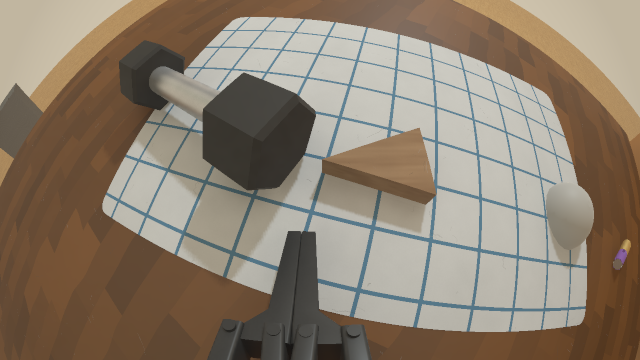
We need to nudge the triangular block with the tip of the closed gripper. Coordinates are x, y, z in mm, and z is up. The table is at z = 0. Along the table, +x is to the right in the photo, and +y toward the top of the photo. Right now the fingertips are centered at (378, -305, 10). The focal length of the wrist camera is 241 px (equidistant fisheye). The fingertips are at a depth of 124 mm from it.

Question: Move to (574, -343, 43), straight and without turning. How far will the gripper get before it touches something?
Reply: All the way
